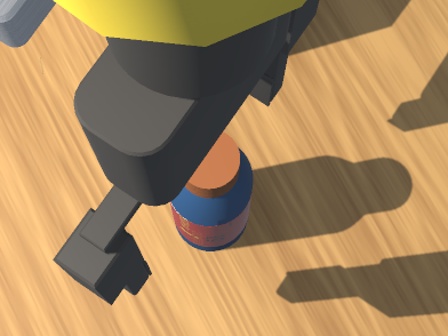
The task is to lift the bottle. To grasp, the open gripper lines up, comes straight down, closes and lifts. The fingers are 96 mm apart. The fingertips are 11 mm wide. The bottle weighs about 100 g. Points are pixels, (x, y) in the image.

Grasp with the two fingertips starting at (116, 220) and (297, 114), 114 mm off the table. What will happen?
It's held firmly, and lifts cleanly.
